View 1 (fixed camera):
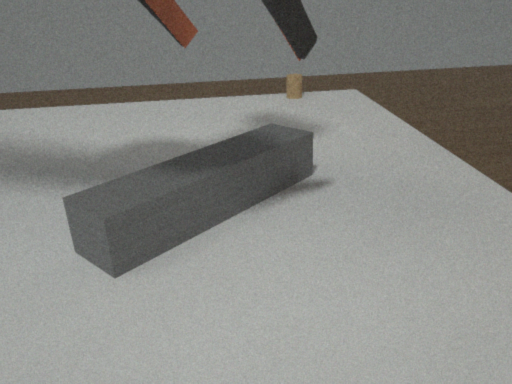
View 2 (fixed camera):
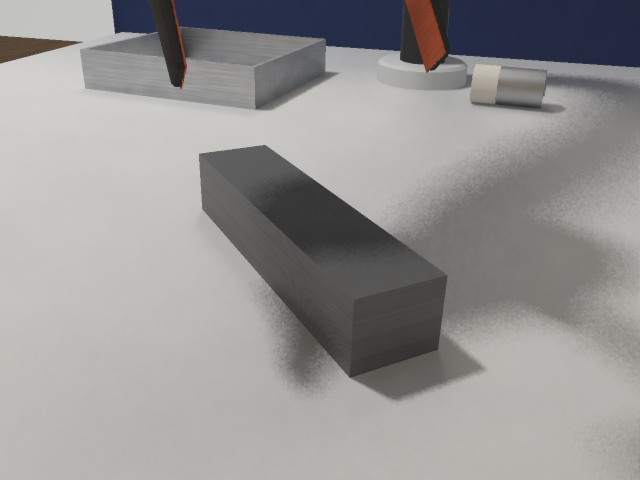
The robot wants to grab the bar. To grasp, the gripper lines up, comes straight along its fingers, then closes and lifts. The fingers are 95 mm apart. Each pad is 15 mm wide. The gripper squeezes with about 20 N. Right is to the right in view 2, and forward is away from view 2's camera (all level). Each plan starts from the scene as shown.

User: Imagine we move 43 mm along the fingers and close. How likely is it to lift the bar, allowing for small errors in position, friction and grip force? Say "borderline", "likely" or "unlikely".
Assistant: unlikely

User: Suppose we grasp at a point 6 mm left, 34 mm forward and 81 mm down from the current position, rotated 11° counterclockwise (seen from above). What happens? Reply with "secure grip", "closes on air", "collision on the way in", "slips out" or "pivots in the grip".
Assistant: secure grip

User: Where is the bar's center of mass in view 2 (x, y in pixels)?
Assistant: (297, 234)
